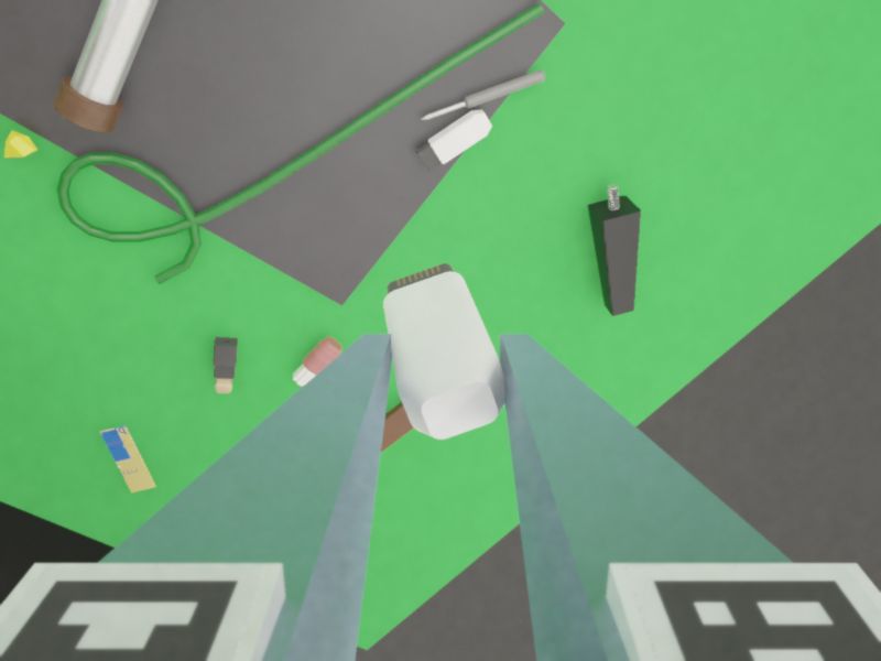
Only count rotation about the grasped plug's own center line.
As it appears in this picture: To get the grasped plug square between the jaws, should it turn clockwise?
yes

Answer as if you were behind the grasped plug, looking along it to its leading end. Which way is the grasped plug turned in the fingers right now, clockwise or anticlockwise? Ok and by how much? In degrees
18 degrees anticlockwise

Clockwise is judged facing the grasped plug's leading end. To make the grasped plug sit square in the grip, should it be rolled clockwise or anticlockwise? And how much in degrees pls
18 degrees anticlockwise

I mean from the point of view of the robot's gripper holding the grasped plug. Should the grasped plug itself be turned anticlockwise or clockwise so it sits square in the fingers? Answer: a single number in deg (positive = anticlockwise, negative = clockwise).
-18
